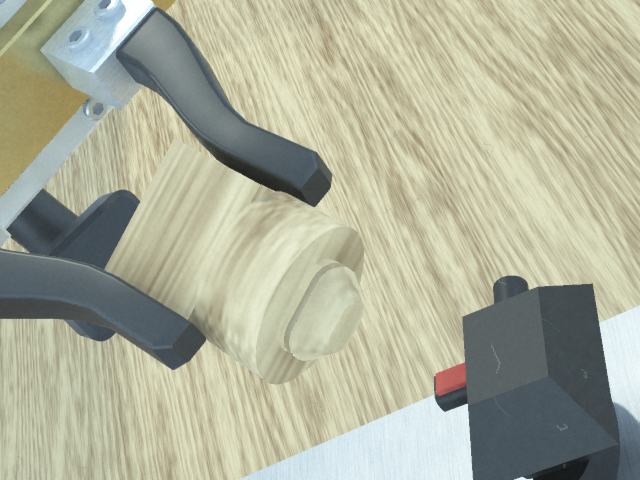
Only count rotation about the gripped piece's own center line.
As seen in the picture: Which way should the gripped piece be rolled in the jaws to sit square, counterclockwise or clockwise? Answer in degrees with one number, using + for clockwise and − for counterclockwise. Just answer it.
+17.8

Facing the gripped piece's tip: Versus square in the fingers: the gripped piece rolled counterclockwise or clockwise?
counterclockwise
